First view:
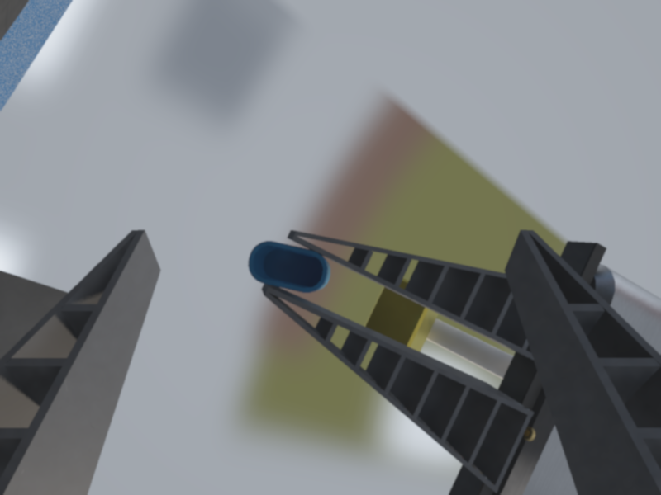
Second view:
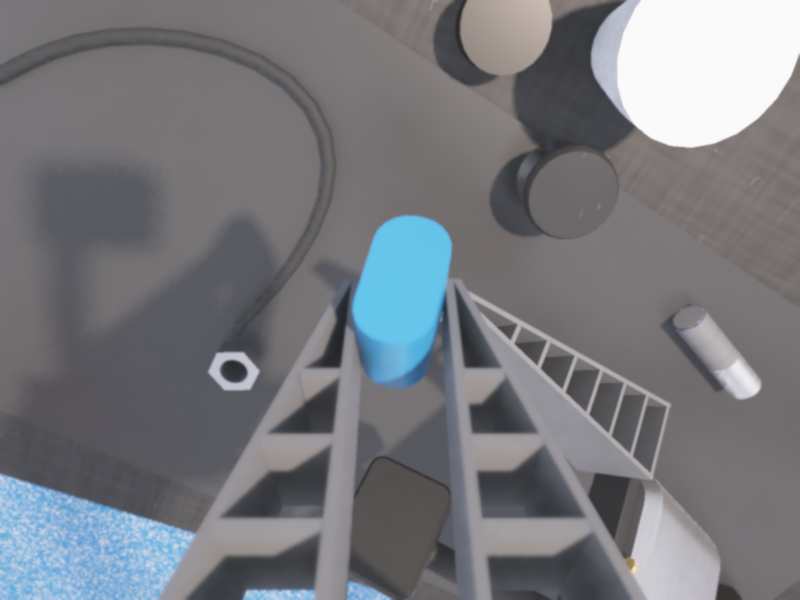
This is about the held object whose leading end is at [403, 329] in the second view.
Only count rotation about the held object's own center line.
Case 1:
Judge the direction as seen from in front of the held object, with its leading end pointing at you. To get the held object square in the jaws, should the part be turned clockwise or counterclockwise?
Clockwise
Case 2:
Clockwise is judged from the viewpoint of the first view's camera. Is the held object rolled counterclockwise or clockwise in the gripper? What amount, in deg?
13° counterclockwise
